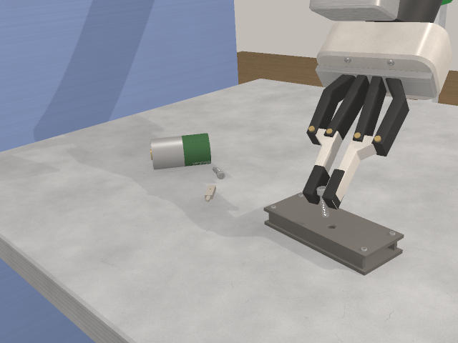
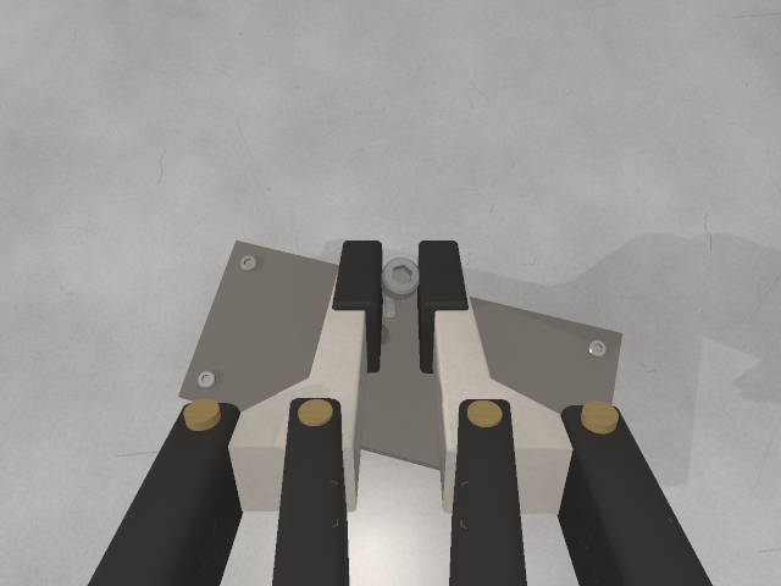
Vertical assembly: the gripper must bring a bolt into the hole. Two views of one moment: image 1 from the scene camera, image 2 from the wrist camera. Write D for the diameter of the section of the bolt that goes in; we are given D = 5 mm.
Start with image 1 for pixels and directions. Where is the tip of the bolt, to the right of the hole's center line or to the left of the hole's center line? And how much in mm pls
4.0 mm left

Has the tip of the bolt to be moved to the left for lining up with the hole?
no

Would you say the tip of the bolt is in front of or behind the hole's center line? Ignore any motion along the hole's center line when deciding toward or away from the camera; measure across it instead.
in front

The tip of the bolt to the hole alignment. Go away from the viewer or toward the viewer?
away

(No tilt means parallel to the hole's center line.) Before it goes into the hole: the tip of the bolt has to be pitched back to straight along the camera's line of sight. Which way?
Away from the lens

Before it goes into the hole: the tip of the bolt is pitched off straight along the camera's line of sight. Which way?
Toward the lens

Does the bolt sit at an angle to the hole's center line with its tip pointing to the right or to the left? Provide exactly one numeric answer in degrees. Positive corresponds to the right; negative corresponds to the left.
8

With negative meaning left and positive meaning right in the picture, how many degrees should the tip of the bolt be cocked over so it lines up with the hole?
-8°
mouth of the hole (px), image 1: (331, 226)
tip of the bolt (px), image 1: (325, 215)
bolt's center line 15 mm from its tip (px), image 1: (323, 196)
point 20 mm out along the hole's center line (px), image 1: (331, 201)
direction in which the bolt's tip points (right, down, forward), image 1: [0.19, 0.94, 0.29]
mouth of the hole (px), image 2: (377, 332)
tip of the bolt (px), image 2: (388, 308)
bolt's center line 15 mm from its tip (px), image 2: (397, 286)
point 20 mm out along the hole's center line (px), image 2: (374, 309)
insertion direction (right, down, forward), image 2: [0.02, 0.32, 0.95]
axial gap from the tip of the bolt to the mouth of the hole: 9.5 mm
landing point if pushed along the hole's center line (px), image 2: (388, 319)
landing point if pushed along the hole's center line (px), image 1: (325, 227)
